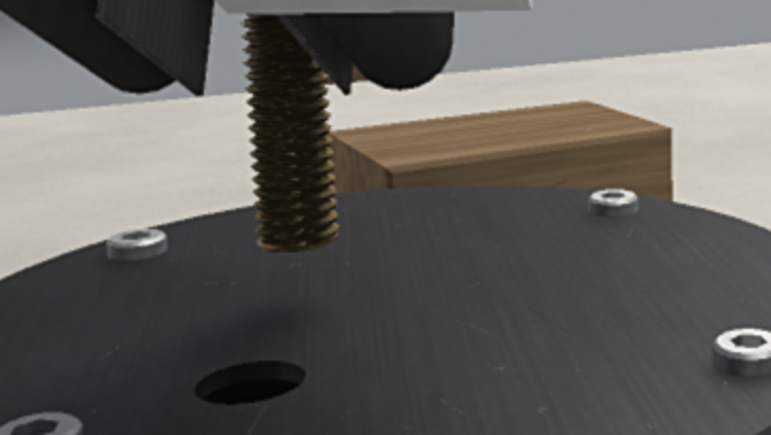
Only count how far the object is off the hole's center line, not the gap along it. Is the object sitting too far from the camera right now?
Yes

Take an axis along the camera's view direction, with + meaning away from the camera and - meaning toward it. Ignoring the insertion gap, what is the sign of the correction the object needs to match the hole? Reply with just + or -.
-

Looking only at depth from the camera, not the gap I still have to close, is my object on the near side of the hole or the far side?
It's on the far side.

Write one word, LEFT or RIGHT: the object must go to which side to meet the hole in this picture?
LEFT

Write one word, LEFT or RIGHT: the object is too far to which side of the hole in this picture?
RIGHT
